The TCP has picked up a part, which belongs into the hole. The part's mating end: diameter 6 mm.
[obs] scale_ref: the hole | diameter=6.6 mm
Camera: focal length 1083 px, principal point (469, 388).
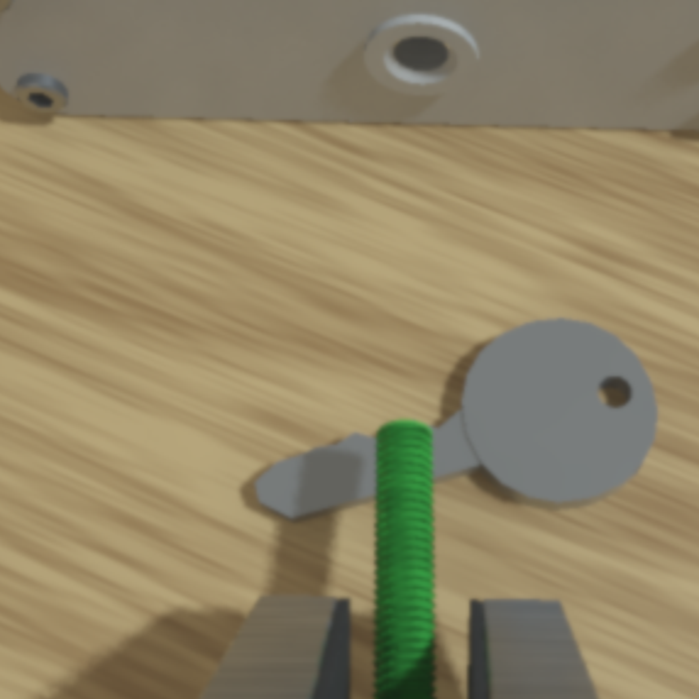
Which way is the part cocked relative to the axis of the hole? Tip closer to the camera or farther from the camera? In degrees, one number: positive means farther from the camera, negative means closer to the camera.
9
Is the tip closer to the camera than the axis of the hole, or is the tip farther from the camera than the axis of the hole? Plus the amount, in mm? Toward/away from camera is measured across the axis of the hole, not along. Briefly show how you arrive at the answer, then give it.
Tip at (404, 431), hole at (420, 60)
Gap along the axis ≈ 46.7 mm
Pushed straight in, it lands at (417, 57)
Its miss has a component of 2.8 px closer to the camera
Scale that way ≈ 5.45 px/mm
Offset = 2.8 / 5.45 = 0.5 mm
Final answer: 0.5 mm closer
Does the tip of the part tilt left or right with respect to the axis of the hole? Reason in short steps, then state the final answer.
Tip at (404, 431)
20 mm back along its center line: (404, 621)
If it were straight, that would be at (397, 629)
The difference has a component of 7.0 px right
At about 10.6 px/mm, that's 7.0 / 10.6 = 0.7 mm
Its rear end leans asin(0.7 / 20) = 2° that way, so its tip points left
Final answer: left
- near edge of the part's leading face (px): (404, 418)
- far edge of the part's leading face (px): (404, 445)
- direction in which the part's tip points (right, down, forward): [-0.03, -0.86, 0.50]
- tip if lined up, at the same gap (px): (408, 433)
